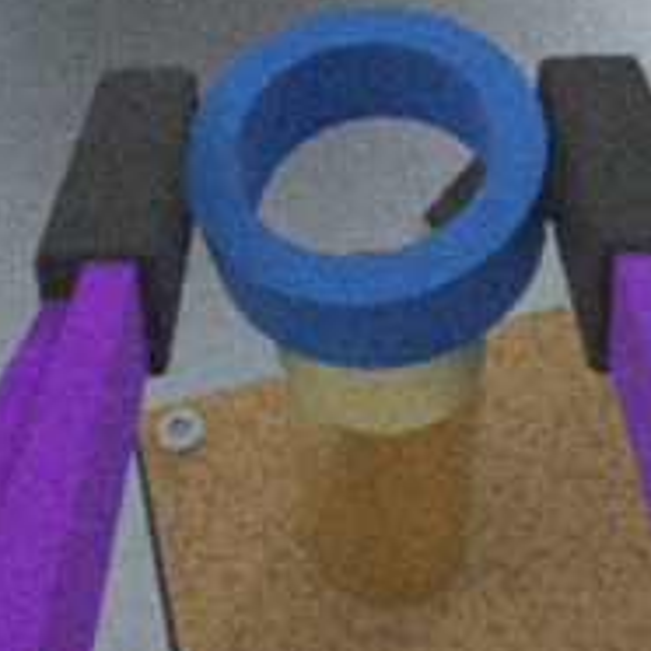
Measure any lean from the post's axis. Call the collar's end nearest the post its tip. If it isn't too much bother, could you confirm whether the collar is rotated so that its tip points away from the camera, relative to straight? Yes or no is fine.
Yes
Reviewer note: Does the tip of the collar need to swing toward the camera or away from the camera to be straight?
The tip needs to swing 4° toward the camera.
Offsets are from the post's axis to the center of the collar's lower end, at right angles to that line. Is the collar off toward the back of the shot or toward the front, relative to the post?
Toward the back
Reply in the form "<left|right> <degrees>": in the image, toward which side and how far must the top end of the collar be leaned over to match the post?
right 6
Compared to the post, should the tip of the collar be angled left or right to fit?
Left.
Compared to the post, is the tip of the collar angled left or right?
Right.
